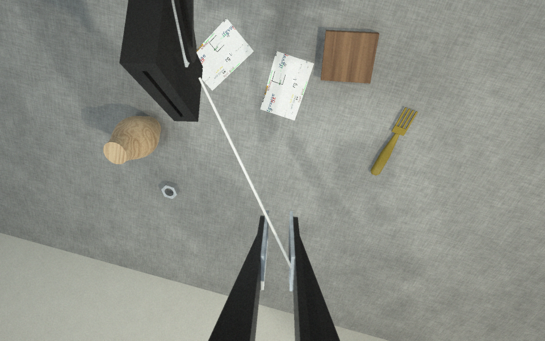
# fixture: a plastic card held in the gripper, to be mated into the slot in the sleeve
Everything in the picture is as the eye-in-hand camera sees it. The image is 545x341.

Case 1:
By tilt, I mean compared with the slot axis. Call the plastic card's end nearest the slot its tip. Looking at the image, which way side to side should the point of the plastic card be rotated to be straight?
Right

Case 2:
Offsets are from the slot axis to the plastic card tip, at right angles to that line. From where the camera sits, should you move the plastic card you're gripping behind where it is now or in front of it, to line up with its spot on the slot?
Behind

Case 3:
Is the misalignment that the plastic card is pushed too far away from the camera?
No

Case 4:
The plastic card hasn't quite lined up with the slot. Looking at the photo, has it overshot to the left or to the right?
It has overshot to the right.

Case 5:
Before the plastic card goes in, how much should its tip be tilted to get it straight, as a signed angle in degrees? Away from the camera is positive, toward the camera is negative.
-10°
